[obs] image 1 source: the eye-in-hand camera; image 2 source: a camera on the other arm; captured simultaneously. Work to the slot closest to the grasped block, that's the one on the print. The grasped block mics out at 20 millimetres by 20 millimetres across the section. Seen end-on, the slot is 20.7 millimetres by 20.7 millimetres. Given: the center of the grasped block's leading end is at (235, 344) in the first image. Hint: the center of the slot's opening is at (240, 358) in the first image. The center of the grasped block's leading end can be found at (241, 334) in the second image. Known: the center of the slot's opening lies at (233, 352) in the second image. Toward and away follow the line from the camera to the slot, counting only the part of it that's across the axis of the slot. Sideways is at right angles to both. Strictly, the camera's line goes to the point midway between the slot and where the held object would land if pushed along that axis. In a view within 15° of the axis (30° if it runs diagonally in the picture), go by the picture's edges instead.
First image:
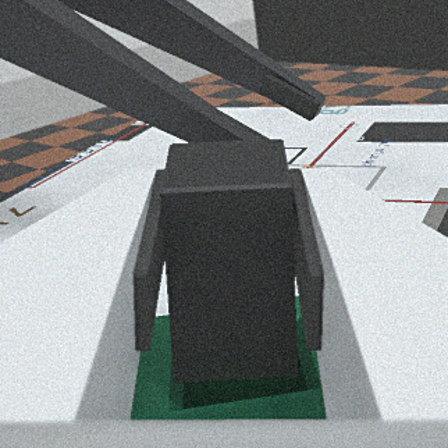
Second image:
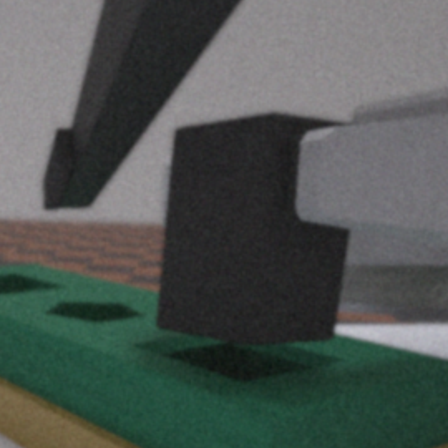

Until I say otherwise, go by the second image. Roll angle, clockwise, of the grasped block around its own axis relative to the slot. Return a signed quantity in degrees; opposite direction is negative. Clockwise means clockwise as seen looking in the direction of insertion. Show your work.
Across its leading end, its midline runs from (199, 327) to (288, 343)
Matched to the slot, that would run from (197, 327) to (290, 343)
So it's rolled about 3° clockwise
=> +3
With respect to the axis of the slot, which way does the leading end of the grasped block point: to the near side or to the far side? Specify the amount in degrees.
7° to the near side
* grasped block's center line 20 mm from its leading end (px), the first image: (230, 239)
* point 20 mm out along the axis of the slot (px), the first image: (225, 251)
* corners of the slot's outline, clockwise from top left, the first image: (182, 336), (291, 320), (307, 383), (181, 402)
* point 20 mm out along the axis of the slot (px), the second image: (248, 234)
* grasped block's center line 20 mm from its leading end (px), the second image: (255, 214)
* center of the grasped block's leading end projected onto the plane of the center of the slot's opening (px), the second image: (238, 352)
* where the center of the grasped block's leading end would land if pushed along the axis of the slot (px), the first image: (237, 360)
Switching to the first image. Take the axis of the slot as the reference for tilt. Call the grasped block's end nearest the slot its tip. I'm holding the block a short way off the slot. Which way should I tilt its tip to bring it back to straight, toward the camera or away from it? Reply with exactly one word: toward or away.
toward
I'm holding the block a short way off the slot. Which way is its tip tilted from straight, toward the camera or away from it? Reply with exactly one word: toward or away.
away
